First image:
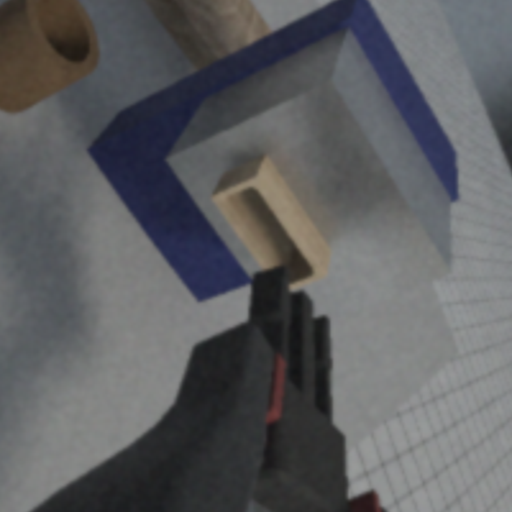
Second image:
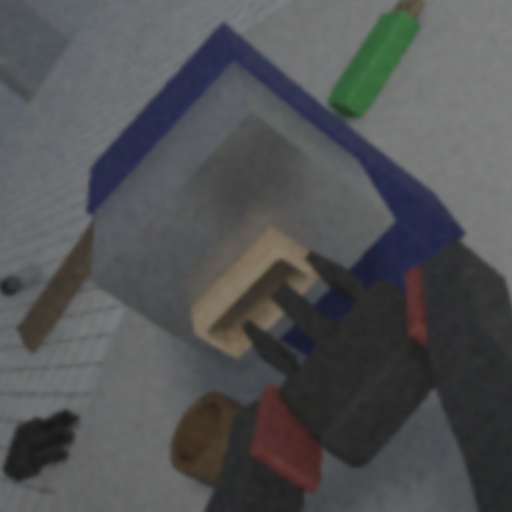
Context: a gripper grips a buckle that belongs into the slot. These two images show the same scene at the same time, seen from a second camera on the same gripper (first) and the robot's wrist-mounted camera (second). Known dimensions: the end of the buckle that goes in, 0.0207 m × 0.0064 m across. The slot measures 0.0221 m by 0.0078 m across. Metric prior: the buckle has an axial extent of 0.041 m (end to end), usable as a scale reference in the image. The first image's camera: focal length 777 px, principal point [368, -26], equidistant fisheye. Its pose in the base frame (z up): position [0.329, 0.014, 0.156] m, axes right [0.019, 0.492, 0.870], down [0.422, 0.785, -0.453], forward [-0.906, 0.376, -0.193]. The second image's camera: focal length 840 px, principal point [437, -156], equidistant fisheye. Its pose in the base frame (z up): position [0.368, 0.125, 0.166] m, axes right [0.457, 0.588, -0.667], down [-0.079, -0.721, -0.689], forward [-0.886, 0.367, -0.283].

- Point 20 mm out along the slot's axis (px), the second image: [275, 370]
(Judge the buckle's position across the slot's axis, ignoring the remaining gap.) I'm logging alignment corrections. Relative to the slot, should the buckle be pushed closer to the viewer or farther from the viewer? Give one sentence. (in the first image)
It should be pushed closer to the viewer.
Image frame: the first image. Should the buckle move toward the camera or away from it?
toward
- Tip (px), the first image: [292, 297]
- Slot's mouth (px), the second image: [257, 305]
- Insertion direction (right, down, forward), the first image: [0.08, -0.26, 0.96]
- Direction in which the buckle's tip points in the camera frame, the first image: [-0.06, -0.49, 0.87]
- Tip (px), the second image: [288, 299]
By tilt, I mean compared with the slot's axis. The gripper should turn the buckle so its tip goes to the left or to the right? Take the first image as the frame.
So the tip goes to the right.
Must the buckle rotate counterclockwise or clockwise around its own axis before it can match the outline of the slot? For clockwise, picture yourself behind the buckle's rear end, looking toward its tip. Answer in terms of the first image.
Counterclockwise
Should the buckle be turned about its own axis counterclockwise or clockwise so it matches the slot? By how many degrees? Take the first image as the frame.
Counterclockwise, 7°
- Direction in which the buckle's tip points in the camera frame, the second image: [-0.51, 0.14, 0.85]
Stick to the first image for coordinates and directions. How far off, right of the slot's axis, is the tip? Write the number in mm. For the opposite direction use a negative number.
7.1
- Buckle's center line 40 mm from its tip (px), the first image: [291, 504]
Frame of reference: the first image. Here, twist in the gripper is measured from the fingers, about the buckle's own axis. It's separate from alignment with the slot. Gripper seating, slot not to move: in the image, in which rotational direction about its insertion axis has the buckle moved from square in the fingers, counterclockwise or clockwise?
Clockwise
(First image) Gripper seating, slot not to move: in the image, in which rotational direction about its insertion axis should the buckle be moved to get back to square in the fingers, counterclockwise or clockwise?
Counterclockwise
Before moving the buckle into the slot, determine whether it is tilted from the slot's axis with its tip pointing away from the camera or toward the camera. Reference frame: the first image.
Toward
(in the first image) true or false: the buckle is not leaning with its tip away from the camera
true
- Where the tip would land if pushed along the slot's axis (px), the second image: [279, 272]
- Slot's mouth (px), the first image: [269, 238]
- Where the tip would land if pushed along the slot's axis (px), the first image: [300, 268]
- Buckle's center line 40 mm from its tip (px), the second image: [398, 393]
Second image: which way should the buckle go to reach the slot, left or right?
left
